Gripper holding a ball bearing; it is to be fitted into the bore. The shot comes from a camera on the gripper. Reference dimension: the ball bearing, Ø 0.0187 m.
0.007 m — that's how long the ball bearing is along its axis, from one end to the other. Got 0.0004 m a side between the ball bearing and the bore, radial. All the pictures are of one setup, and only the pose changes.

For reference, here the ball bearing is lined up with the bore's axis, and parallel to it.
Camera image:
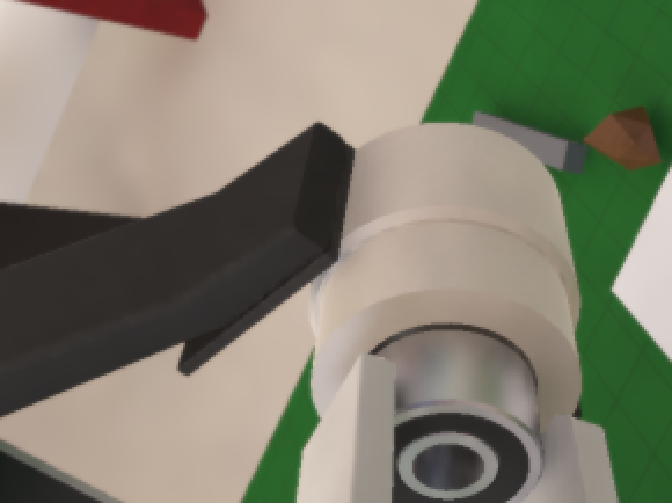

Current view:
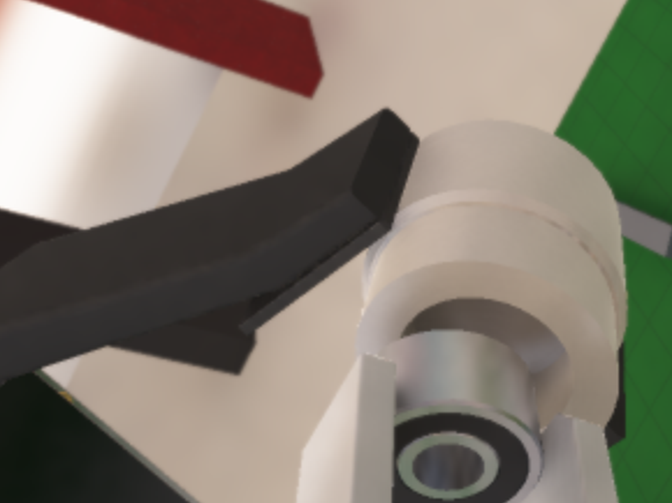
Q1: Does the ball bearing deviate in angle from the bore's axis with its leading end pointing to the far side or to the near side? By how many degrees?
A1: near side, 4°
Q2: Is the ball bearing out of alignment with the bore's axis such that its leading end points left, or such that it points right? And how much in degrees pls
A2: left, 10°
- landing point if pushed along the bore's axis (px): x=450, y=364

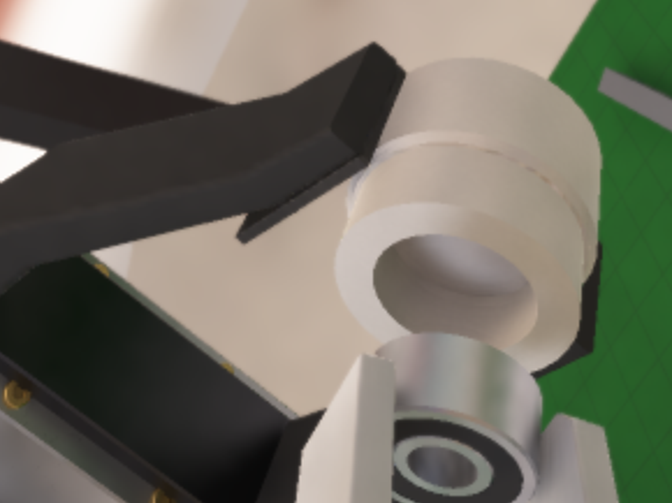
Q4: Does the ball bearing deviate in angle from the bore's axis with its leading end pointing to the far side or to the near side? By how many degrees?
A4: near side, 1°
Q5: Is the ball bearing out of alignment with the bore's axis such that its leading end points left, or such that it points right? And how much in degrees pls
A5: left, 3°
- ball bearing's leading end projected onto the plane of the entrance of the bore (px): x=469, y=309

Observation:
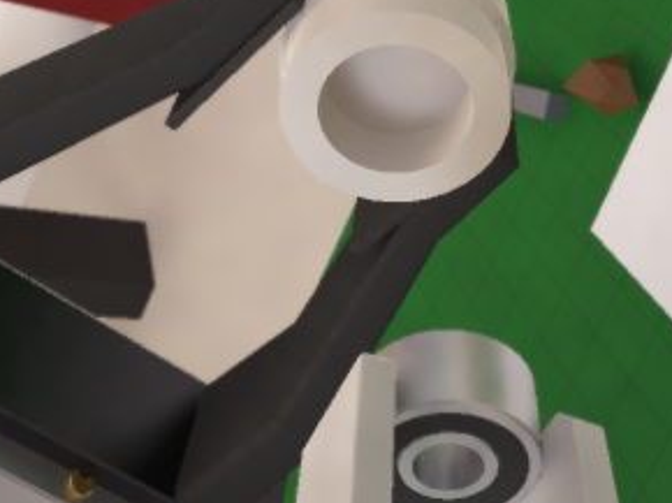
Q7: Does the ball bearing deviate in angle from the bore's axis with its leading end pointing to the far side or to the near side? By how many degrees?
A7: near side, 1°
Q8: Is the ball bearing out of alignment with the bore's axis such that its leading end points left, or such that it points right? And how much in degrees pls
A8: 0°
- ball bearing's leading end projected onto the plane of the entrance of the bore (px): x=440, y=224

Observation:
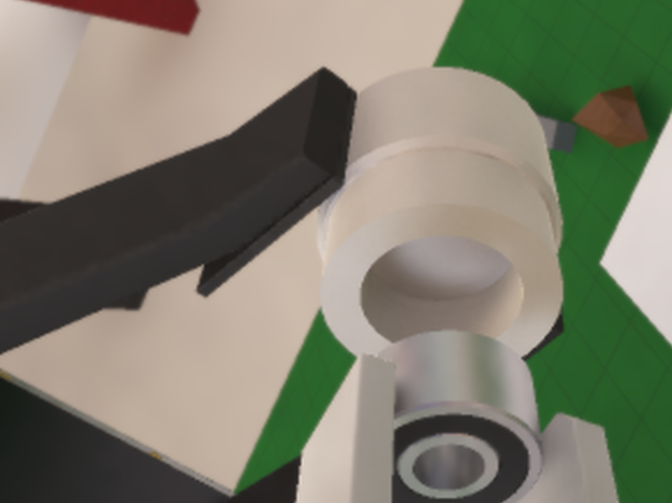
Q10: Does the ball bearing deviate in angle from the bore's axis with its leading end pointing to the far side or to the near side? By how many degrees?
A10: near side, 1°
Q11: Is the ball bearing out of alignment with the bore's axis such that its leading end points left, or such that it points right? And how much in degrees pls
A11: left, 1°
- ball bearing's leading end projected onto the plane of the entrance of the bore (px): x=441, y=298

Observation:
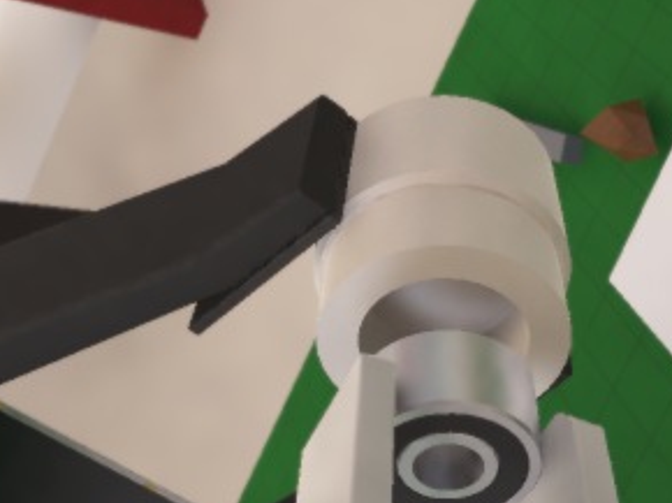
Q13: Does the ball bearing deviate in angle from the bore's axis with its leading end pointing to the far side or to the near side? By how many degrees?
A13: 0°
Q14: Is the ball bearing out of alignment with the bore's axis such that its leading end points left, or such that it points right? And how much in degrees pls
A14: 0°
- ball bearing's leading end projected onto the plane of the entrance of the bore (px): x=444, y=340

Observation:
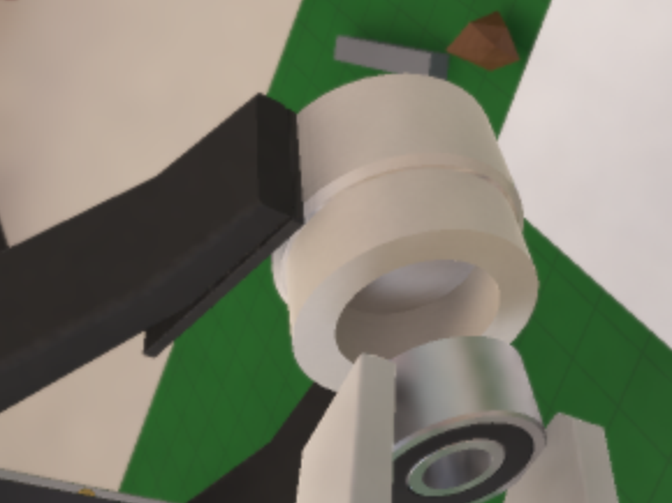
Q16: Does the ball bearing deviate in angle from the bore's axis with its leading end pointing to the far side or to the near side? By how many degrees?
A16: near side, 2°
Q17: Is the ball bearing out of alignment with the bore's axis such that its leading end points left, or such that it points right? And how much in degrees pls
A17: 0°
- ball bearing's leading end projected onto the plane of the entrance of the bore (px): x=420, y=316

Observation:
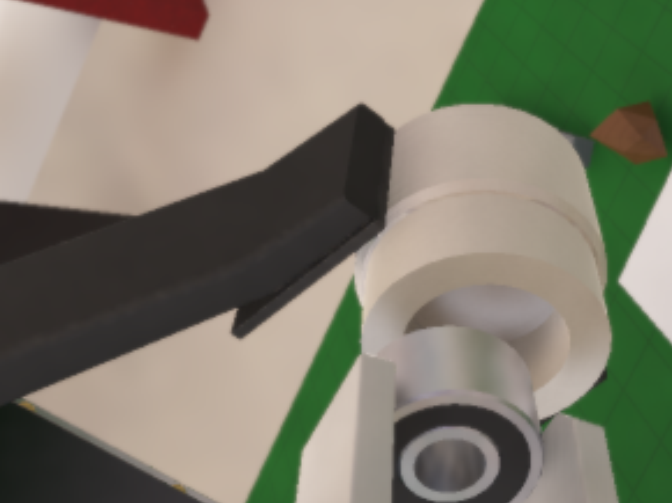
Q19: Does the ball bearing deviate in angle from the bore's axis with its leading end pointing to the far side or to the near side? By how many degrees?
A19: far side, 5°
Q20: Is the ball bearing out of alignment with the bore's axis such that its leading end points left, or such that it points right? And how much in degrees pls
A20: left, 3°
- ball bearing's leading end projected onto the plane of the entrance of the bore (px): x=443, y=332
